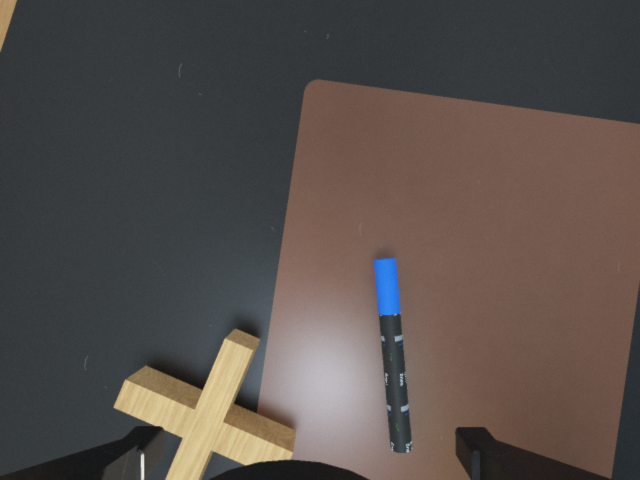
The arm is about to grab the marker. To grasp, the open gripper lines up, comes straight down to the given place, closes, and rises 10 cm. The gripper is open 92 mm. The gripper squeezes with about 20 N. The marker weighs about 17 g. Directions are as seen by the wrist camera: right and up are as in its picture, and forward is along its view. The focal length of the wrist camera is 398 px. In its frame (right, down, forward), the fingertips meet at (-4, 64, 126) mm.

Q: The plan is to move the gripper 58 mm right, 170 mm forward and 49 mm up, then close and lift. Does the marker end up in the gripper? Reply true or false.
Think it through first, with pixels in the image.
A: Open fingertips: (331, 259) and (455, 258)
Their height above the table: 8 mm
Way in: clear.
The fingers overlap it by 8 mm from their tips.
Width at the pads: 15 mm
Once gripped, the pads press on it about 5° from head-on.
Weight: about 17 g
Center of mass: (392, 352), 69 mm horizontally from the middle of where it's gripped
The pads can hold that.
Answer: true

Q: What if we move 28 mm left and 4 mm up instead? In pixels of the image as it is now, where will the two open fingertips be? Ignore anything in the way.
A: (76, 426) and (364, 427)

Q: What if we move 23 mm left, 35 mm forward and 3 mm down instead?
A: (141, 404) and (368, 404)
